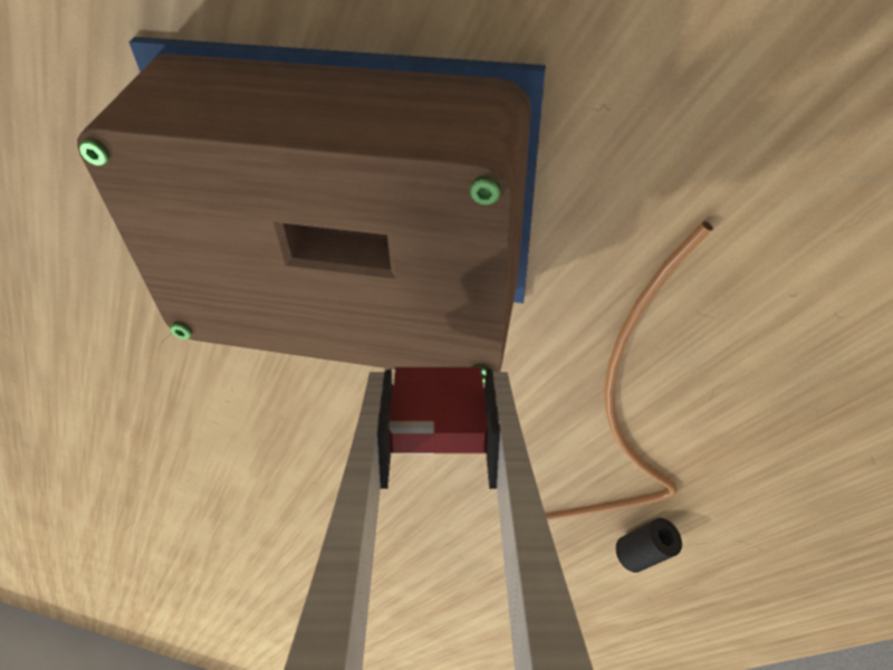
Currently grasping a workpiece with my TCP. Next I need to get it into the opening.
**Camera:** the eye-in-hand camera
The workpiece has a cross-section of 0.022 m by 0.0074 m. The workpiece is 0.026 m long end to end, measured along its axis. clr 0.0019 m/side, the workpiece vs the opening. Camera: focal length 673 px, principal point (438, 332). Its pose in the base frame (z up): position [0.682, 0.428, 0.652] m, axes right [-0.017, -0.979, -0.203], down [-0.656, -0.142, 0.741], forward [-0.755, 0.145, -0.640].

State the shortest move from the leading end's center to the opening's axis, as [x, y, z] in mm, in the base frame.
[29.0, 26.9, 0.0]
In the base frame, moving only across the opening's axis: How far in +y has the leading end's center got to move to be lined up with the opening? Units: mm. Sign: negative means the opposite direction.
26.9
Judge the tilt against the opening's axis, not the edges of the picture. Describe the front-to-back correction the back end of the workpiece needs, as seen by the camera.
Leaning away from the camera
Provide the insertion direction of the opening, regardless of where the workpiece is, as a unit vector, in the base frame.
[0.00, 0.00, -1.00]
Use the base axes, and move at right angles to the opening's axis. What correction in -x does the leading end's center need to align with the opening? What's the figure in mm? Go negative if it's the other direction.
-29.0
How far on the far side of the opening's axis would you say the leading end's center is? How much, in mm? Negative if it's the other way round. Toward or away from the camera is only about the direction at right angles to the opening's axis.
20.1
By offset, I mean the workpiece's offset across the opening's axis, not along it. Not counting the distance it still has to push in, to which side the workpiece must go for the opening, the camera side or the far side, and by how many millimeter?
To the camera side, 20.1 mm.
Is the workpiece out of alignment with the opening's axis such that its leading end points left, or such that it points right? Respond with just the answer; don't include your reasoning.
left
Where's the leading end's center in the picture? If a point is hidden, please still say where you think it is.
(438, 376)
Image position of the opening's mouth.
(335, 250)
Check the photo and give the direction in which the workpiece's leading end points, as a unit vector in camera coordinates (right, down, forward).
[0.00, -0.51, 0.86]
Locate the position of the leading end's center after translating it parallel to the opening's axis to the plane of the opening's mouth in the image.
(446, 344)
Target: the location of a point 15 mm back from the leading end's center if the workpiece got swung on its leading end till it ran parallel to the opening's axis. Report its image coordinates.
(425, 425)
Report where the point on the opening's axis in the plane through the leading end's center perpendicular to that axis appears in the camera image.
(321, 282)
